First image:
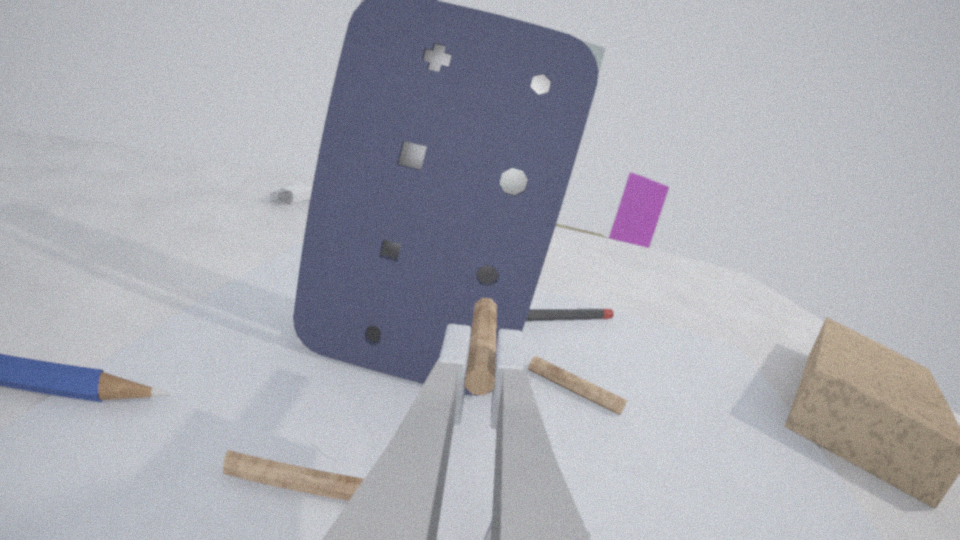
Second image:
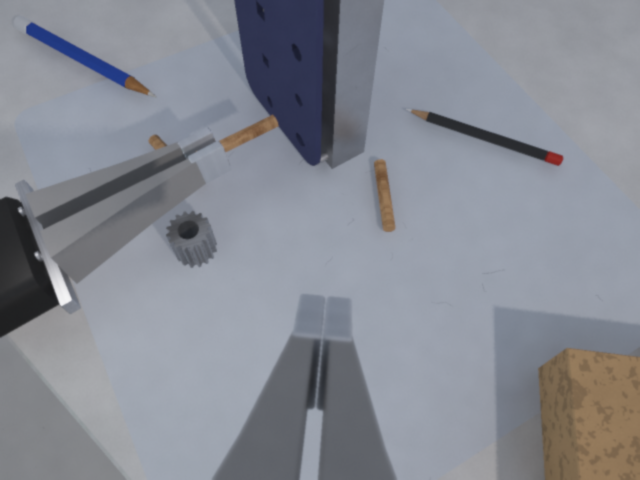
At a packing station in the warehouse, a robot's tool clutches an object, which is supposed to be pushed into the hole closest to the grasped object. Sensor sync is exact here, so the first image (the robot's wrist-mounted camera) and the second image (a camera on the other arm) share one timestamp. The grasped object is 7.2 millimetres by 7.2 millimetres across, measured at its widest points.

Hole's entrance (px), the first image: (487, 276)
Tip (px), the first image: (485, 308)
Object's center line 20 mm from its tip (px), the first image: (483, 333)
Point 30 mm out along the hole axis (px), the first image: (484, 307)
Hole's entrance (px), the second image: (298, 100)
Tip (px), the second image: (274, 120)
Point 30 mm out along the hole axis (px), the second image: (252, 122)
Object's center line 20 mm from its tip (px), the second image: (244, 136)
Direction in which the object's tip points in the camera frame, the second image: [0.84, -0.48, 0.27]
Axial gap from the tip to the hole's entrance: 16.6 mm
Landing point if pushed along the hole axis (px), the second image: (299, 108)
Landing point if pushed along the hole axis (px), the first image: (486, 291)
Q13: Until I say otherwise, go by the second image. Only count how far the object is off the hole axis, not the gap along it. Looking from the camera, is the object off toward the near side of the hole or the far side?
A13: Far side
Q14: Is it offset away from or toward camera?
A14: Away
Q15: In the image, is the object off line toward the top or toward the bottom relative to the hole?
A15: Toward the bottom
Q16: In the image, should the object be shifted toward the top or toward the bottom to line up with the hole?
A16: Toward the top
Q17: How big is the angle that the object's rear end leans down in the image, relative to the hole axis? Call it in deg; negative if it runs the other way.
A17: 0
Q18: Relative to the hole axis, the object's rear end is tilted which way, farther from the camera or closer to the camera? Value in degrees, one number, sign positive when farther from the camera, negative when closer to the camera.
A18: 0
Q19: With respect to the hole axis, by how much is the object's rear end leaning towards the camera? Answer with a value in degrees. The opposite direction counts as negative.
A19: 0
